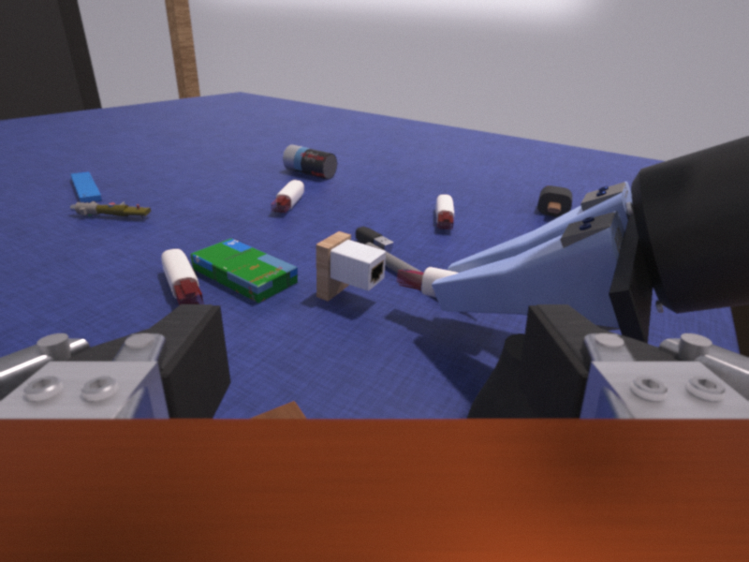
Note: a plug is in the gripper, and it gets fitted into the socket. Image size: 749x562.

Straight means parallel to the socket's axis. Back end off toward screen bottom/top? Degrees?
Toward screen top, 5°
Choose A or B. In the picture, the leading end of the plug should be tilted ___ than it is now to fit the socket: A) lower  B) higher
B
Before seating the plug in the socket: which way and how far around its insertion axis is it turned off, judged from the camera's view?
clockwise 21°
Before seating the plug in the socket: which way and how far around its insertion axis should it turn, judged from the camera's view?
counterclockwise 21°
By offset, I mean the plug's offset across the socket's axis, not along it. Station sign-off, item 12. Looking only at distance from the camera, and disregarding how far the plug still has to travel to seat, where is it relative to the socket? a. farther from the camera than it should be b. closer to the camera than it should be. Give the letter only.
a
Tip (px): [401, 275]
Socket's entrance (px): [377, 271]
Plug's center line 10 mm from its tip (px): [418, 278]
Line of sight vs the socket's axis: 65°
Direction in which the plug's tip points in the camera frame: [-0.86, -0.20, 0.47]
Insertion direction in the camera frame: [-0.86, -0.29, 0.41]
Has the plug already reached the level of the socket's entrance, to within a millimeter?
No
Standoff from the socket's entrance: 12.3 mm
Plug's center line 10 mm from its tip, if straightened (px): [418, 280]
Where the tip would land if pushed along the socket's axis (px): [382, 268]
